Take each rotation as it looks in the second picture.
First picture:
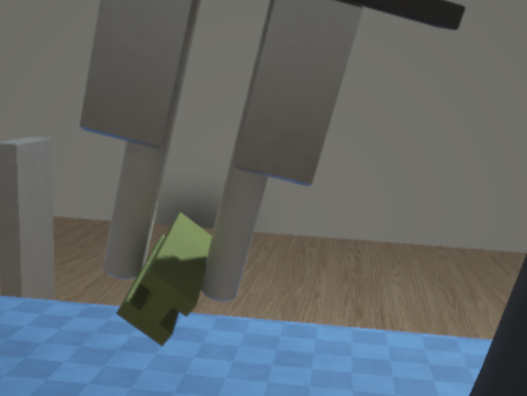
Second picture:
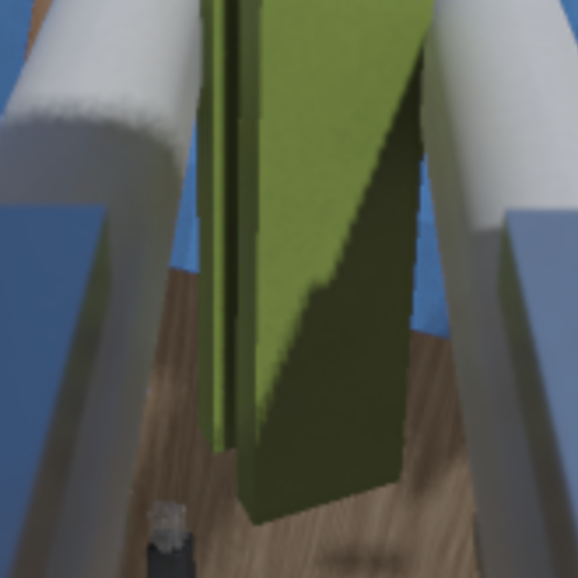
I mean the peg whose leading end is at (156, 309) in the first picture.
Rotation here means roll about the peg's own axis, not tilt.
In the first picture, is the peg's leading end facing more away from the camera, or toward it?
toward
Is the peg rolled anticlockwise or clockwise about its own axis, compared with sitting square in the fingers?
anticlockwise
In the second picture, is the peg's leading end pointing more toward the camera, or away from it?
away
